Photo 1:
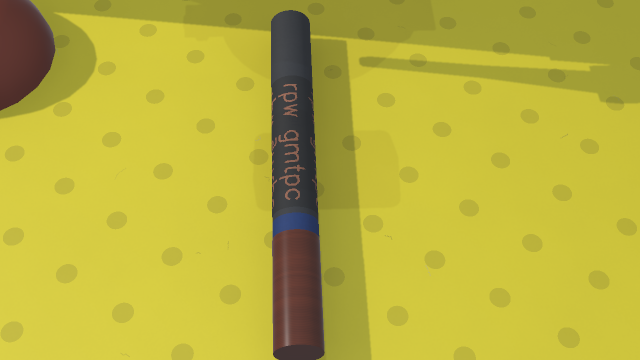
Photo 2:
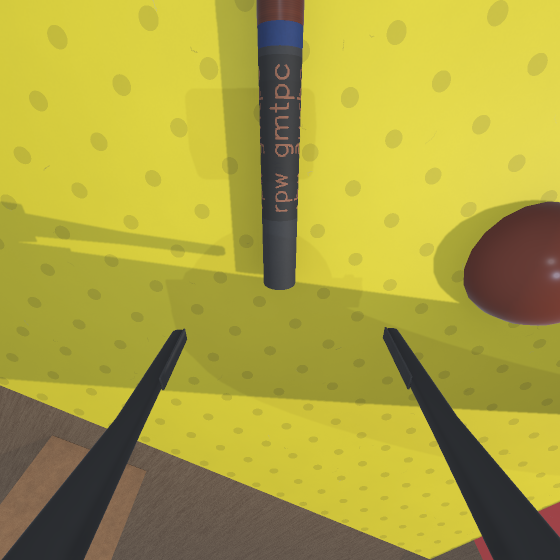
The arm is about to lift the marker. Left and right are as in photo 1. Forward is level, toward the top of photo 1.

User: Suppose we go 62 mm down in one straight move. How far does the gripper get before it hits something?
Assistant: About 55 mm
